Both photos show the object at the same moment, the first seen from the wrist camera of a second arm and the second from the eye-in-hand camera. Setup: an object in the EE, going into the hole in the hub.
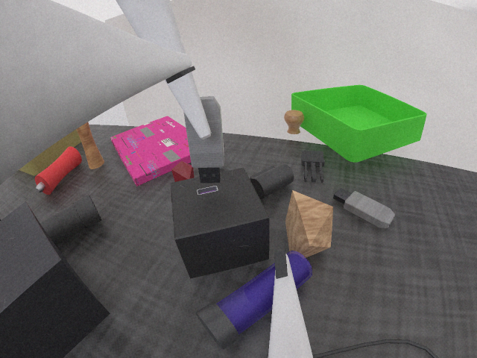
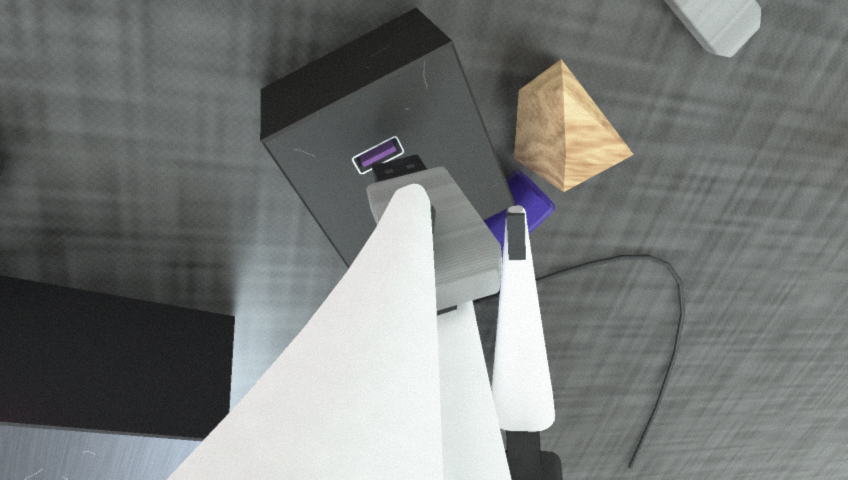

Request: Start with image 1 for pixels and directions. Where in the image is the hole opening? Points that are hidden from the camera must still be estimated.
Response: (207,190)

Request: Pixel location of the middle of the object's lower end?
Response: (210,181)

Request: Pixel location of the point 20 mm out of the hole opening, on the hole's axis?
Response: (202,163)

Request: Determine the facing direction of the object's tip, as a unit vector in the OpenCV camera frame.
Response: [0.04, 0.82, 0.57]

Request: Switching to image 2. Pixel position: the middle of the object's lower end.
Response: (396,167)

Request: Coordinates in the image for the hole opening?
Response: (378,155)

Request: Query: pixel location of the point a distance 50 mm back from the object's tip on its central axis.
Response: (460,284)

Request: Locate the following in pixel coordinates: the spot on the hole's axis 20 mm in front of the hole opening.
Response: (392,192)

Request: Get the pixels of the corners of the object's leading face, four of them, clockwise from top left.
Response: (371,165), (417,153), (420,169), (374,181)

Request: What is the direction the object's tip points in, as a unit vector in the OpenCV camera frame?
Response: [-0.27, -0.52, 0.81]

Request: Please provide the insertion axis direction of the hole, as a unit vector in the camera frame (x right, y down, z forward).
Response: [-0.24, -0.55, 0.80]

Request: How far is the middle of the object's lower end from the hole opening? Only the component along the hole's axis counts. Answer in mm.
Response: 7.4 mm

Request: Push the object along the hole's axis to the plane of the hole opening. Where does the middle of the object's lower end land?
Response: (390,154)

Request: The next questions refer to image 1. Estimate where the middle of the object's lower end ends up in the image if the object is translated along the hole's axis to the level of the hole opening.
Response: (212,190)

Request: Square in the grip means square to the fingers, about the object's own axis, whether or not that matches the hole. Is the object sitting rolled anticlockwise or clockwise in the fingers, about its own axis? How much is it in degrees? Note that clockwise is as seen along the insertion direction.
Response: Clockwise, 14.7°

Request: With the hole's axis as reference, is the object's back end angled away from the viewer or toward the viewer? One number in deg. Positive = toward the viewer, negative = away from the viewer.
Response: -0.8

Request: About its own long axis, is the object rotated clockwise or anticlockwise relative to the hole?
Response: Clockwise

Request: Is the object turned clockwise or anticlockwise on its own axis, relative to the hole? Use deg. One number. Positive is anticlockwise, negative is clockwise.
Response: -15.5

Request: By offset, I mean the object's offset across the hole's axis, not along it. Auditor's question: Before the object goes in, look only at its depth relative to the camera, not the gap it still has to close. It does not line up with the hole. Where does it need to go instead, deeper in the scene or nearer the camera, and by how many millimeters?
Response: Deeper in the scene, 1.3 mm

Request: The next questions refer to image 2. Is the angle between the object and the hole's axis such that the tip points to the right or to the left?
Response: Left

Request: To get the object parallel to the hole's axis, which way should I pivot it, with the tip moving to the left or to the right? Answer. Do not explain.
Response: Right
